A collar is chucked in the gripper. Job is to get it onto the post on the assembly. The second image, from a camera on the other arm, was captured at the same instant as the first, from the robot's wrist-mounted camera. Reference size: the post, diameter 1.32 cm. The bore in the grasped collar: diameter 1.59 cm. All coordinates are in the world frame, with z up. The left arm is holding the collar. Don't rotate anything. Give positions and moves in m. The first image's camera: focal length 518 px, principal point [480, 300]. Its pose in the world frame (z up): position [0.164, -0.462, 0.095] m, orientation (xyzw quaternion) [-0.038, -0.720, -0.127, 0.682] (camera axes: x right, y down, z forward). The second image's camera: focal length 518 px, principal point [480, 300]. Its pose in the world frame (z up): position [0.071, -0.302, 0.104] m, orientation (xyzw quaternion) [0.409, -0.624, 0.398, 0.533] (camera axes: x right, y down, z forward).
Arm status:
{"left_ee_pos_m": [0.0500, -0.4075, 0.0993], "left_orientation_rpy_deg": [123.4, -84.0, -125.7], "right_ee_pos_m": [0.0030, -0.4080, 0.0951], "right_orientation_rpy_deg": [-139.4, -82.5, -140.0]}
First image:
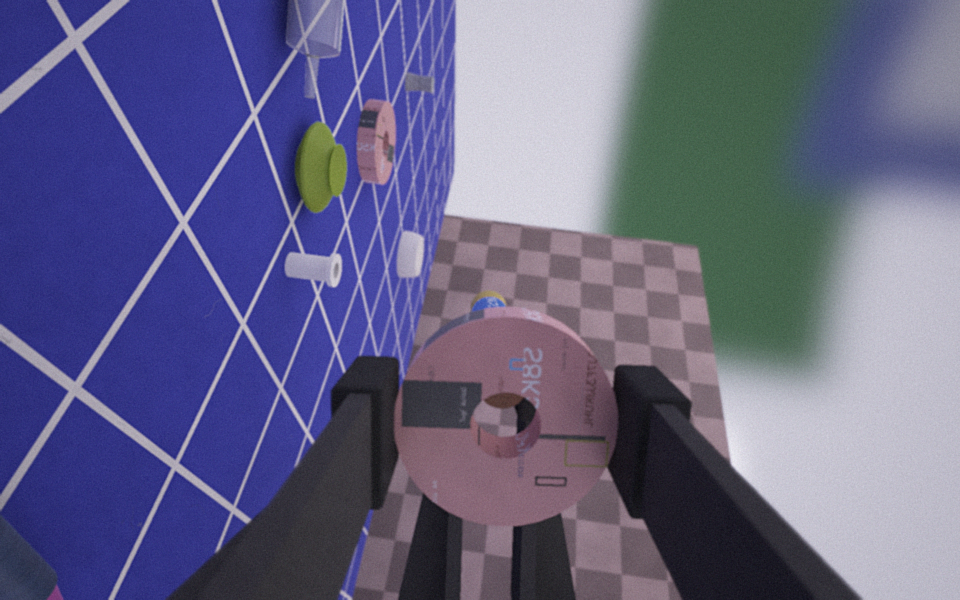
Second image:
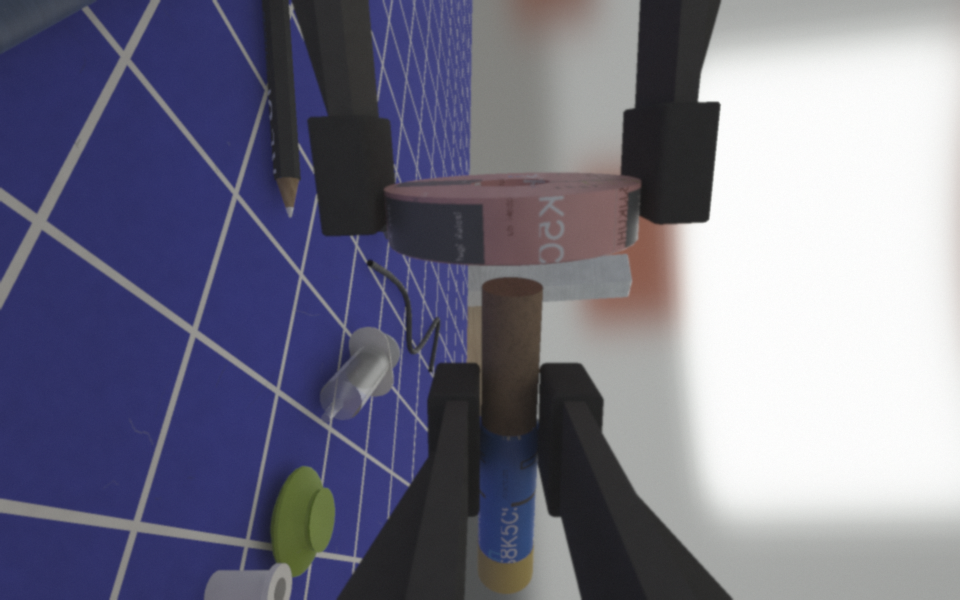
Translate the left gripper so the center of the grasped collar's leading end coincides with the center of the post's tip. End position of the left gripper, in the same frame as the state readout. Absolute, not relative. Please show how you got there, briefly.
Now at [0.0500, -0.4075, 0.0993]
Move by [-0.0111, -0.0007, -0.0007]
x: 0.0500 - 0.0111 = 0.0389
y: -0.4075 - 0.0007 = -0.4082
z: 0.0993 - 0.0007 = 0.0986
Answer: [0.0389, -0.4082, 0.0986]
